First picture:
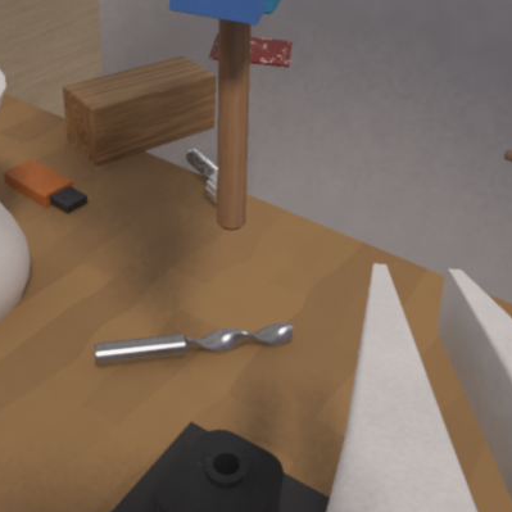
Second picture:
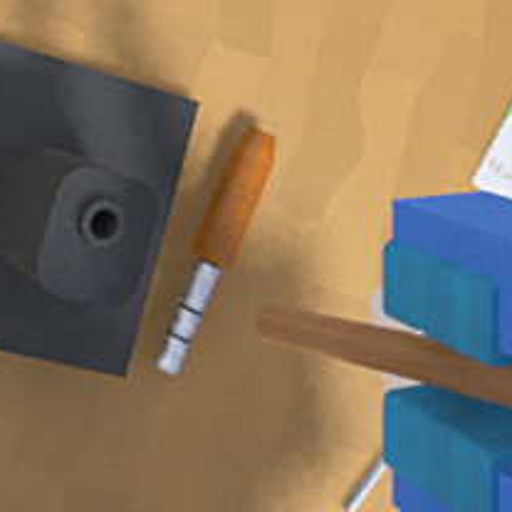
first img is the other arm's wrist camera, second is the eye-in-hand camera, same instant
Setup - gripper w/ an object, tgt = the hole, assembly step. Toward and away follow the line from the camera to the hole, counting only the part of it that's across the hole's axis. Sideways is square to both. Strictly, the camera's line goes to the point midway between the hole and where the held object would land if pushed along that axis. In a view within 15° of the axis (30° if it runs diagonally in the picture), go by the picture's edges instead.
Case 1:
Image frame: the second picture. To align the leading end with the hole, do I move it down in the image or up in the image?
up
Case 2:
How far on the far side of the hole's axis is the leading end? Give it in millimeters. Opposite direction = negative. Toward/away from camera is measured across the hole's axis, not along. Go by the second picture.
-1.6
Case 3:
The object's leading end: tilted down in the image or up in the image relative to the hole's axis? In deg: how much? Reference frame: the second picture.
7° down
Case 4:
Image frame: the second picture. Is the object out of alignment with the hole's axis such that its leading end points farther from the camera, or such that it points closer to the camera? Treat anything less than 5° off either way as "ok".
farther
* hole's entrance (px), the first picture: (226, 463)
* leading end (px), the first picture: (231, 225)
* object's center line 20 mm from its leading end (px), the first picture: (232, 128)
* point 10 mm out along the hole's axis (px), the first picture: (228, 437)
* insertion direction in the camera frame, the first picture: [-0.08, 0.82, 0.56]
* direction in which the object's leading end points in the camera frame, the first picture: [-0.04, 0.92, 0.40]
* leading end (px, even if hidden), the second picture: (269, 322)
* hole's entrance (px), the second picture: (104, 224)
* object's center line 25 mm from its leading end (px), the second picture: (347, 340)
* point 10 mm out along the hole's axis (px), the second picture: (122, 233)
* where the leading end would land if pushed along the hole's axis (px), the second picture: (95, 228)
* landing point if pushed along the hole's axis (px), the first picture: (217, 463)
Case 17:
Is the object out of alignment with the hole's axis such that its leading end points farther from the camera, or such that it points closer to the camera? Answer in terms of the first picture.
closer
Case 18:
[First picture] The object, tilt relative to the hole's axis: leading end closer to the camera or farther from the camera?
closer
